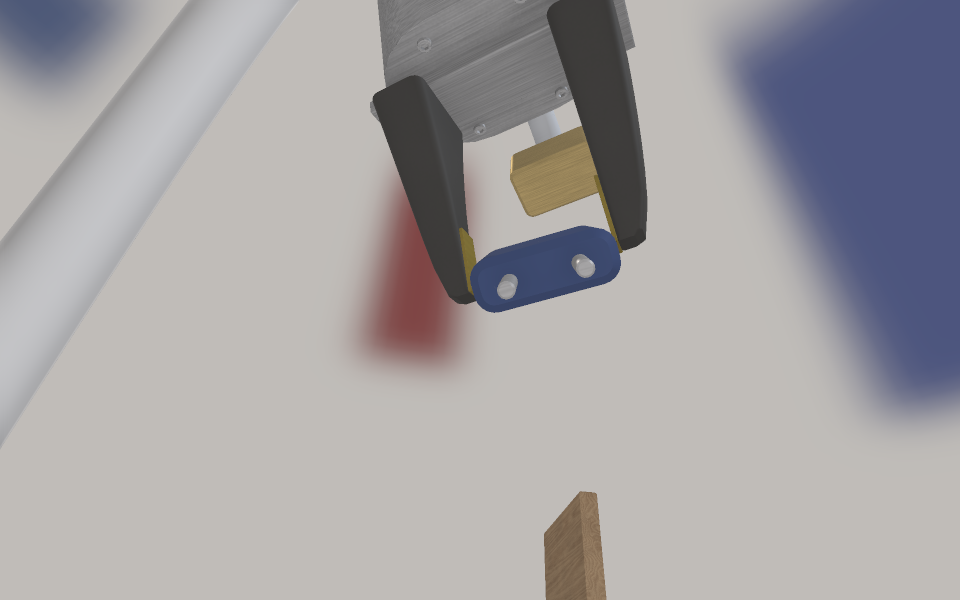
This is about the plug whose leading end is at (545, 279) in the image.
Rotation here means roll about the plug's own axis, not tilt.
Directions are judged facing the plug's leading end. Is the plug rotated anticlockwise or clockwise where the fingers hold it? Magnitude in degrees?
clockwise, 4 degrees
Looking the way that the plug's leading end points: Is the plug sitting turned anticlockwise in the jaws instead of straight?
yes
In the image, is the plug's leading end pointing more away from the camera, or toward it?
toward
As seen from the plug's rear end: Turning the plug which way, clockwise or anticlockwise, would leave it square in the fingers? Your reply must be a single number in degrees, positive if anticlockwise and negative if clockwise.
-4
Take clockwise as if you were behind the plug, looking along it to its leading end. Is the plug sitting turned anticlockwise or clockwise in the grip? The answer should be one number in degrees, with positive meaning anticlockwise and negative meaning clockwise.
4
